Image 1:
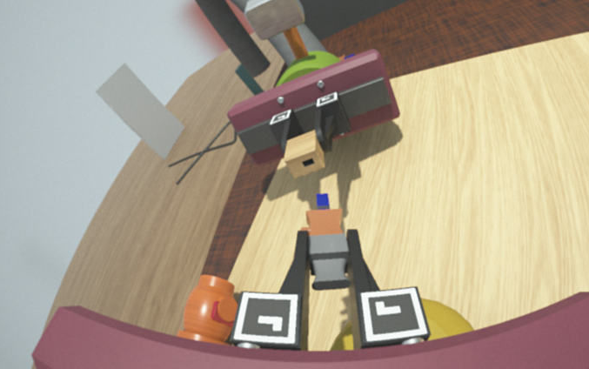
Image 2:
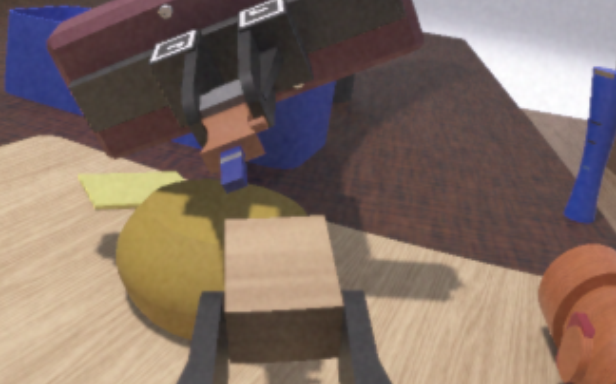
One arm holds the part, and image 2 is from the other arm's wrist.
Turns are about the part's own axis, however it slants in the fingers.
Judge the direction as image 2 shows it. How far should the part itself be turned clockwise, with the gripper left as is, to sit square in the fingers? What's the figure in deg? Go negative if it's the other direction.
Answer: 0.0
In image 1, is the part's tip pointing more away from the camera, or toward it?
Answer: Away
